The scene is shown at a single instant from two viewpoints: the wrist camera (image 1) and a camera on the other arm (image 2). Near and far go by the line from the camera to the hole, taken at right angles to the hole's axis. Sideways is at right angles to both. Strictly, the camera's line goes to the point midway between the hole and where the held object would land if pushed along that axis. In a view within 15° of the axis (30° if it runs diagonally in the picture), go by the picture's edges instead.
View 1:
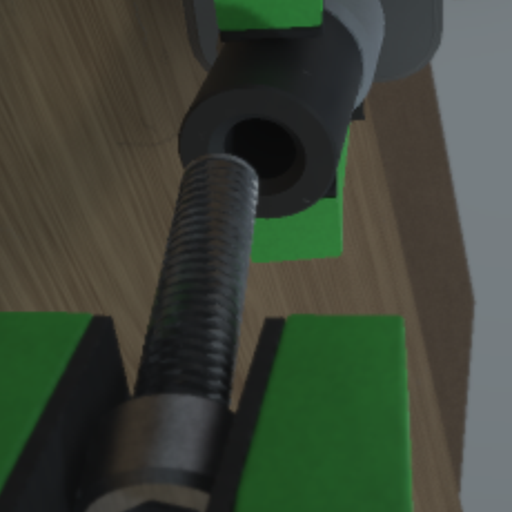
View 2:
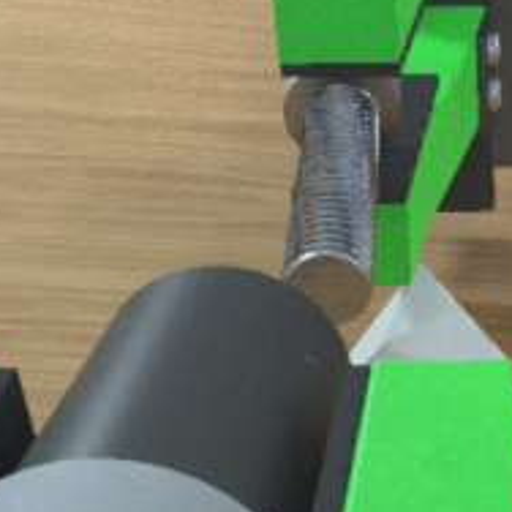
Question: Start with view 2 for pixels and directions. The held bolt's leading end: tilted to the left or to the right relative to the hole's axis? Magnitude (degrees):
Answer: 9° right
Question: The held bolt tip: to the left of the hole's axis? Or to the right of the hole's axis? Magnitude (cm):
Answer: 0.48 cm right
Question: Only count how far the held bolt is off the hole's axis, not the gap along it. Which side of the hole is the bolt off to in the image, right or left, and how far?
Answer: Right, 4.8 mm
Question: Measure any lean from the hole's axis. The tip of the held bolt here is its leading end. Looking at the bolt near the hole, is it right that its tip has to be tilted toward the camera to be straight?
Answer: Yes
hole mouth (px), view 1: x=257, y=155
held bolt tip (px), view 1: x=220, y=181
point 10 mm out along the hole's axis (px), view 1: x=237, y=204
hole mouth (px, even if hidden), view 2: x=229, y=373
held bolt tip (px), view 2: x=327, y=291
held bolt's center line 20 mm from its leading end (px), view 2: x=337, y=171
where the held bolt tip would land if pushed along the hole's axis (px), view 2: x=296, y=377
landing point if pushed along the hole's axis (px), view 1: x=248, y=118
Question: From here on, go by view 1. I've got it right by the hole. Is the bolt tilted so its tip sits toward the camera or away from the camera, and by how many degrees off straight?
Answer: Tip toward the camera, 3°
